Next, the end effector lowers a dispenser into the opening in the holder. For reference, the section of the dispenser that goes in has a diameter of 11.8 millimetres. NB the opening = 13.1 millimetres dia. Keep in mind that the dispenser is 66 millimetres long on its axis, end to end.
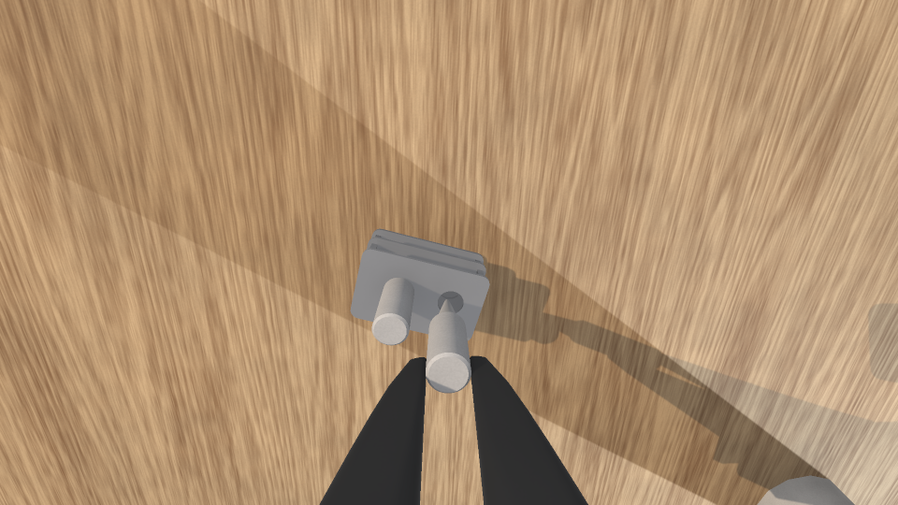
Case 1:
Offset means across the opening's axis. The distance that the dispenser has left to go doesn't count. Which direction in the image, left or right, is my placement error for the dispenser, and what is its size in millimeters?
Left, 2 mm
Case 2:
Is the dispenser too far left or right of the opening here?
left
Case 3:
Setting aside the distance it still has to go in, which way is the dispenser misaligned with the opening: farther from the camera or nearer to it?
Nearer
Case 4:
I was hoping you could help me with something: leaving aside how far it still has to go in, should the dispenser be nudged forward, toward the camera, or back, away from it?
back
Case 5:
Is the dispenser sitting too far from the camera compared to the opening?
No
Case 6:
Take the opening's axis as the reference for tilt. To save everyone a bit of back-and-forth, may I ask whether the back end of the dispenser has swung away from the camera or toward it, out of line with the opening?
Toward
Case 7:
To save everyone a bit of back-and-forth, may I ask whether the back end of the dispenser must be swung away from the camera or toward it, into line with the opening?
Away
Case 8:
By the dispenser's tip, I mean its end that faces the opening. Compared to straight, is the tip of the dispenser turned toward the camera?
No
